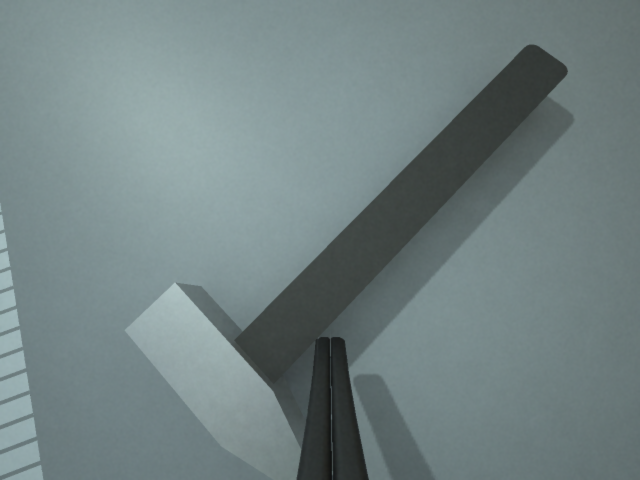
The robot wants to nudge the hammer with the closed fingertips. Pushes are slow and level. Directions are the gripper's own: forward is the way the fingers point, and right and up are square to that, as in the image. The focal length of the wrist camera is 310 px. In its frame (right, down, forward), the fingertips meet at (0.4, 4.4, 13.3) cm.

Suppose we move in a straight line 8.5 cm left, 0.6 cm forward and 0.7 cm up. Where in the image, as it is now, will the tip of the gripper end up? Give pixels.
(137, 321)

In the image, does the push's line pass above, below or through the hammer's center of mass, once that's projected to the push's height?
Above it

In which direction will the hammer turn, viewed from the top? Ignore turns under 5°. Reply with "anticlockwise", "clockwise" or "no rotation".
anticlockwise

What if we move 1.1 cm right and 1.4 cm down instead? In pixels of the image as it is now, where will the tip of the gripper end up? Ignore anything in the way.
(356, 365)

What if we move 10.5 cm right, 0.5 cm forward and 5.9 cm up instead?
(630, 202)

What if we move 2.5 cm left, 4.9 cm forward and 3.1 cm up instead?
(280, 230)

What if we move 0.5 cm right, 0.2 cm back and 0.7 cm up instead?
(341, 332)
